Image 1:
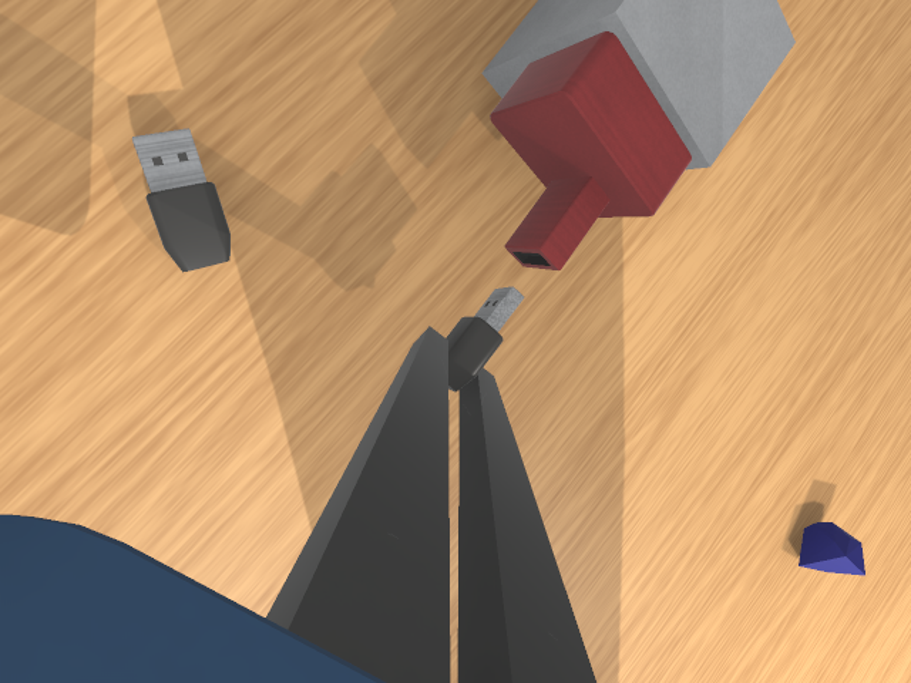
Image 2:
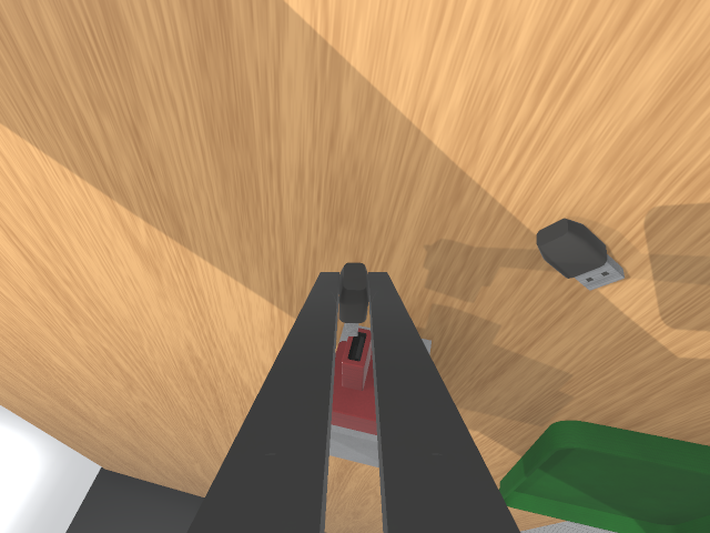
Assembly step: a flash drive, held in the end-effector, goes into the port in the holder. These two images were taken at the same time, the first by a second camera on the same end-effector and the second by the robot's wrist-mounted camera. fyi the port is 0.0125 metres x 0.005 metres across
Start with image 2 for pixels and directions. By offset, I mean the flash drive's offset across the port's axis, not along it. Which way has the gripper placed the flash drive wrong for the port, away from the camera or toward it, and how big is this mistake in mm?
Away from the camera, 5.1 mm.
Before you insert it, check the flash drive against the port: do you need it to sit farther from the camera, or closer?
Closer
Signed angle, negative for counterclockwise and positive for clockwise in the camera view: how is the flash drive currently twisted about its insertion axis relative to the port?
-13.2°
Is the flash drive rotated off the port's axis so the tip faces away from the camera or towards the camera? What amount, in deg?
0.6° away
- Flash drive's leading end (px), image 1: [509, 292]
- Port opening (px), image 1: [530, 258]
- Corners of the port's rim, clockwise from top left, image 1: [511, 251], [539, 253], [551, 266], [522, 263]
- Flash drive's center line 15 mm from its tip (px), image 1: [476, 336]
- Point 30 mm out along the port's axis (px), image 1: [464, 351]
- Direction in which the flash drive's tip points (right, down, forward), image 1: [0.60, -0.78, 0.16]
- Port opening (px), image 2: [357, 346]
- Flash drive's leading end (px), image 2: [351, 322]
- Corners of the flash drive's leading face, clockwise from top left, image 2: [345, 309], [357, 309], [357, 336], [345, 336]
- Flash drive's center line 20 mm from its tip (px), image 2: [353, 293]
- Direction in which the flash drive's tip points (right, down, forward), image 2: [-0.04, 0.59, 0.81]
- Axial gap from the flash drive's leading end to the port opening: 9.0 mm
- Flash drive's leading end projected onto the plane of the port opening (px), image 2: [351, 334]
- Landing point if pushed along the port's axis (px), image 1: [528, 266]
